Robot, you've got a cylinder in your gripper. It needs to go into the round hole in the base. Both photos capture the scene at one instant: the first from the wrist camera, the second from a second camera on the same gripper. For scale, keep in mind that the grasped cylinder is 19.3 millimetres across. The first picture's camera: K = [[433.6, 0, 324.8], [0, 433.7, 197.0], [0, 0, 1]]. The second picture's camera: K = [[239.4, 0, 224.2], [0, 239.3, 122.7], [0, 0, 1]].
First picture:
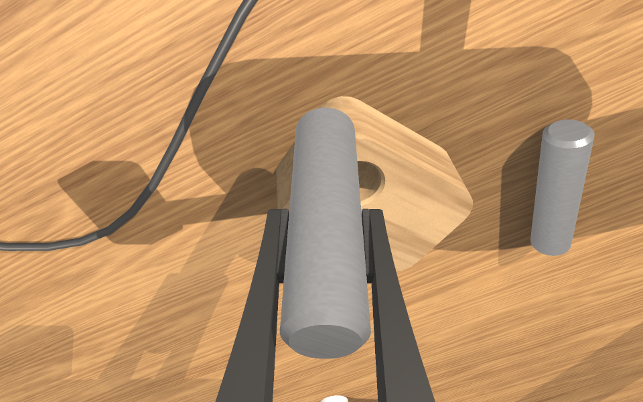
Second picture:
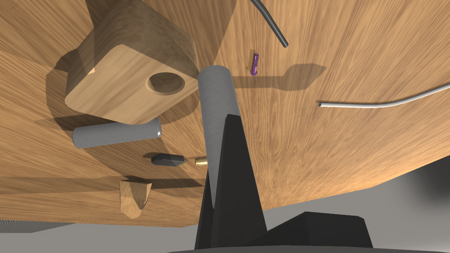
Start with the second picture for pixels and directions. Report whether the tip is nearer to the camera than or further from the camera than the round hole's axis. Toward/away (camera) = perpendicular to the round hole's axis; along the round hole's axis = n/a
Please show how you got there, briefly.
The second picture: tip at x=214, y=75, round hole at x=165, y=84
The first picture: tip at x=325, y=129, round hole at x=356, y=184
Let g be the gap along the axis, d the offset away from the second picture's camera, and s the offset to the right in the second picture
s ≈ 28.0 mm
In the second picture it looks -3.8 mm out along the axis: 0.81 g + 0.59 d - 0.07 s = -3.8
In the first picture it looks -5.1 mm across the axis (right is positive): 1.0 d - 0.02 s = -5.1
Solving: g = 1.0 mm, d = -4.5 mm
Answer: Nearer

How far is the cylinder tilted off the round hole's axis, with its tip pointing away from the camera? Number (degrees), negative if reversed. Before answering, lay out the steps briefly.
Tip at x=214, y=75
30 mm back along its center line: x=221, y=118
If it were straight, that would be at x=223, y=121
The difference has a component of 3.4 px nearer to the camera
At about 0.9 px/mm, that's 3.4 / 0.9 = 3.8 mm
Its rear end leans asin(3.8 / 30) = 7° that way, so its tip points further from the camera
Answer: 7

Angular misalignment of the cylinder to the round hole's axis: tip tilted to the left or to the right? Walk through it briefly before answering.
Tip at x=214, y=75
30 mm back along its center line: x=221, y=118
If it were straight, that would be at x=223, y=121
The difference has a component of 2.2 px to the left
At about 1.96 px/mm, that's 2.2 / 1.96 = 1.1 mm
Its rear end leans asin(1.1 / 30) = 2° that way, so its tip points to the right
Answer: Right
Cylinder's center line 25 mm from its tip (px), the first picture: x=325, y=181
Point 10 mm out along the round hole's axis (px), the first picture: x=360, y=202
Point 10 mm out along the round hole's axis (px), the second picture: x=166, y=99
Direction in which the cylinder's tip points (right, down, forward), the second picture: [-0.15, -0.83, 0.54]
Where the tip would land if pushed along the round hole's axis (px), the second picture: x=213, y=73
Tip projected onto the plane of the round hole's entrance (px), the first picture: x=324, y=127

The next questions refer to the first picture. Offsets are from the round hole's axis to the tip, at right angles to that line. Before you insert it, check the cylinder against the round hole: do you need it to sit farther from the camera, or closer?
Farther

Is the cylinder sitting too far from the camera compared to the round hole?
No

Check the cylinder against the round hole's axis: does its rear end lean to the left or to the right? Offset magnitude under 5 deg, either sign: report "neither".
Left
